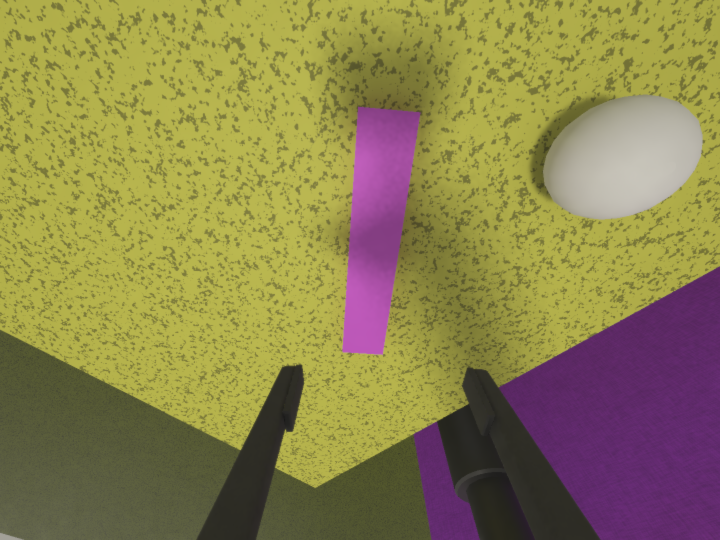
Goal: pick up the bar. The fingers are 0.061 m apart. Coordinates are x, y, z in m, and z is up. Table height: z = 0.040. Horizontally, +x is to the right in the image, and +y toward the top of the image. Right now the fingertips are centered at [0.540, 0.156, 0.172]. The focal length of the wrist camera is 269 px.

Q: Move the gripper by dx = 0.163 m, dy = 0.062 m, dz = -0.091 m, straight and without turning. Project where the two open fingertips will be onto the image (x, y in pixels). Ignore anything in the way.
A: [607, 170] and [714, 172]

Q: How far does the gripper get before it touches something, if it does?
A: About 0.173 m

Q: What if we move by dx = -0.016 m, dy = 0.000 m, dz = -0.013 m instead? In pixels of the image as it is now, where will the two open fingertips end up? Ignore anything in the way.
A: [272, 349] and [416, 351]

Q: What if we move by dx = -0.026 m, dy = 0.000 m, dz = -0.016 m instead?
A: [251, 344] and [392, 347]

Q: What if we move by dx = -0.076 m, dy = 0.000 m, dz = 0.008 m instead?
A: [87, 389] and [258, 392]

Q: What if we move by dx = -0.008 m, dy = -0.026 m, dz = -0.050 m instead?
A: [310, 336] and [414, 338]
